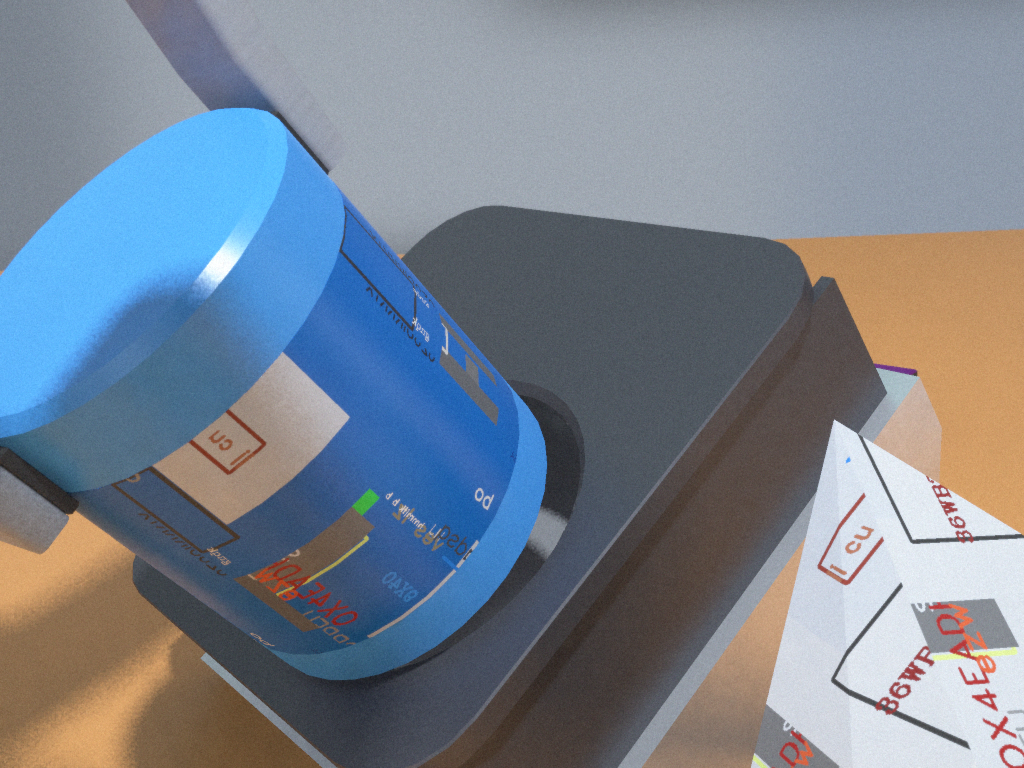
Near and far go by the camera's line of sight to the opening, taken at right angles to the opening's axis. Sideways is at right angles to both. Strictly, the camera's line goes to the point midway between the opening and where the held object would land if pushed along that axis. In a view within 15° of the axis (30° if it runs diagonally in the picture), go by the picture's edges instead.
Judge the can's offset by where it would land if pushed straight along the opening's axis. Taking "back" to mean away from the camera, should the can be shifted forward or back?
back

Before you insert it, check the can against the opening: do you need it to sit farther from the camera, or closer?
Farther

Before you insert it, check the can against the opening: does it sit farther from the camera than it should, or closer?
Closer

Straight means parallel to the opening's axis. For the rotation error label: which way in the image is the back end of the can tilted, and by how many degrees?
Left, 4°

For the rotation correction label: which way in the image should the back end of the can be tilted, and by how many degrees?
Right, 4°

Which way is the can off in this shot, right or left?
It's off to the left.

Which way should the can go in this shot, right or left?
It should go right.

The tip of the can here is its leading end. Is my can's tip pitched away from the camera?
Yes.

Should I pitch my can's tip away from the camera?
No.
